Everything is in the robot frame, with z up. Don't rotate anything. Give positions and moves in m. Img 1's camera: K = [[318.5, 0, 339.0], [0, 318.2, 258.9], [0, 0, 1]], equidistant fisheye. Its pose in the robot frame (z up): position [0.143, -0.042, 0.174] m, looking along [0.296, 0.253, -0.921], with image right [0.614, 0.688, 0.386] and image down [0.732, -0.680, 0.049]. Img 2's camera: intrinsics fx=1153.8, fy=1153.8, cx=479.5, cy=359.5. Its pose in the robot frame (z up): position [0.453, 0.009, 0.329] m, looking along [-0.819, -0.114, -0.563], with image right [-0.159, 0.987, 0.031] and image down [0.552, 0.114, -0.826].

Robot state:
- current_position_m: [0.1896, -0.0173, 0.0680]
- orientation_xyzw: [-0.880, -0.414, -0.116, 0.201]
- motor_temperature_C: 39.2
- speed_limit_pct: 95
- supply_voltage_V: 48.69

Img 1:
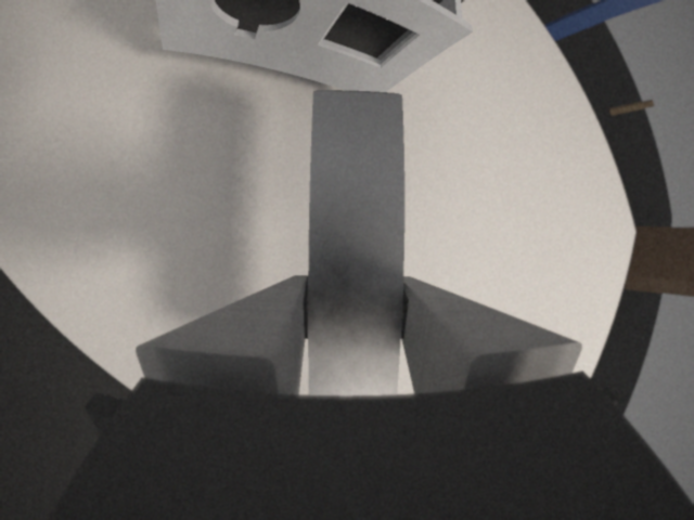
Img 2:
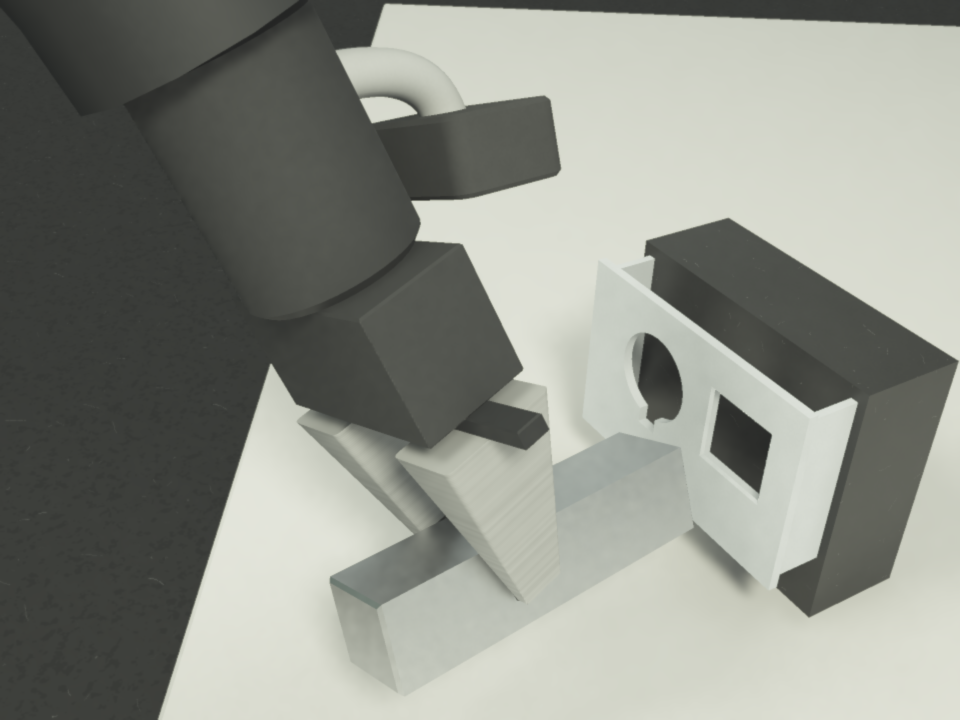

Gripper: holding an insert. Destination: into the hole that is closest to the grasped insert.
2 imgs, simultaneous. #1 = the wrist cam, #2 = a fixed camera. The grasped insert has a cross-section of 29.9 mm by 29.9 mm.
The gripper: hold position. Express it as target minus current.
[0.0000, 0.0000, 0.0000]
